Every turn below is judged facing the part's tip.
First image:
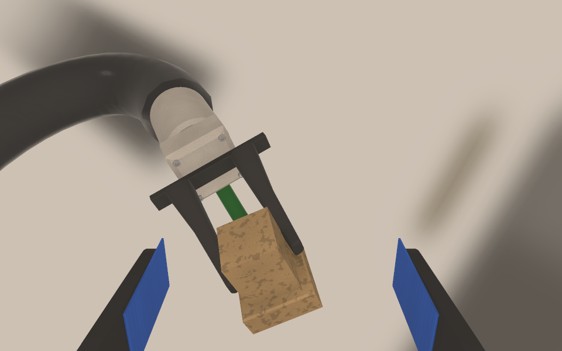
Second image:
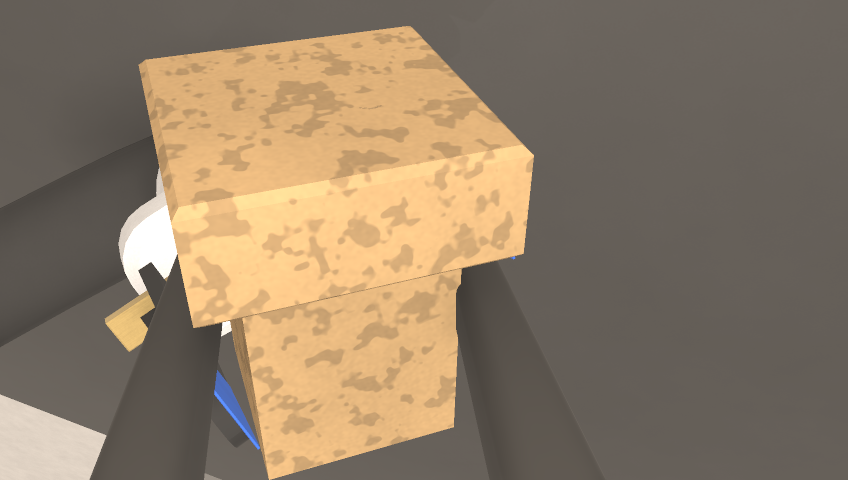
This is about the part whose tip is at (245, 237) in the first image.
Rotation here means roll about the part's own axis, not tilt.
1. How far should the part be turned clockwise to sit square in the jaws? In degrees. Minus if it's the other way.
-14

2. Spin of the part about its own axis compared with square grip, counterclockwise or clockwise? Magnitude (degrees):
clockwise, 14°

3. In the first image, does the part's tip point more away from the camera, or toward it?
toward
